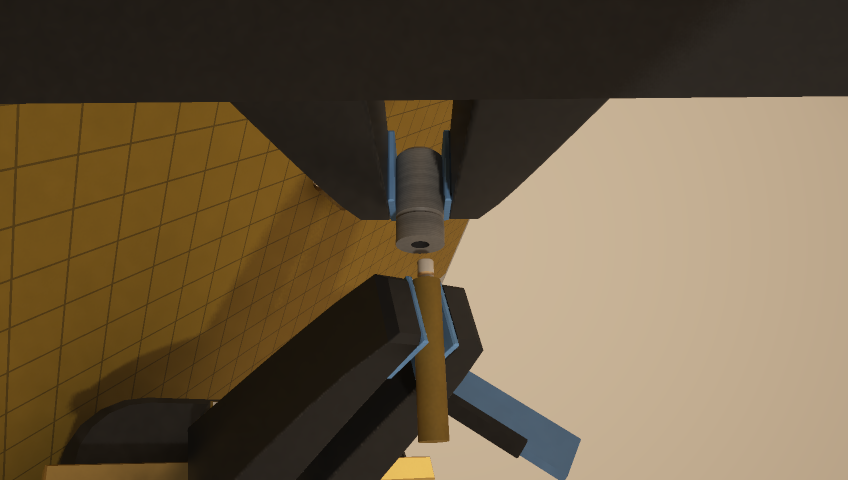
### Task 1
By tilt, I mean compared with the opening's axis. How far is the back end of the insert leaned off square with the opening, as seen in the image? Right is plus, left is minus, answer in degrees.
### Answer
1.8°
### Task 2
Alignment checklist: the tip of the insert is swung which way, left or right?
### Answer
left
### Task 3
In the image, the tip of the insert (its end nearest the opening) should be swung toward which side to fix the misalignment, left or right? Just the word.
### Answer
right
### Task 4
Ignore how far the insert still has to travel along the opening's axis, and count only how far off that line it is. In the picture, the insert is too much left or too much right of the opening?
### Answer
Too much right
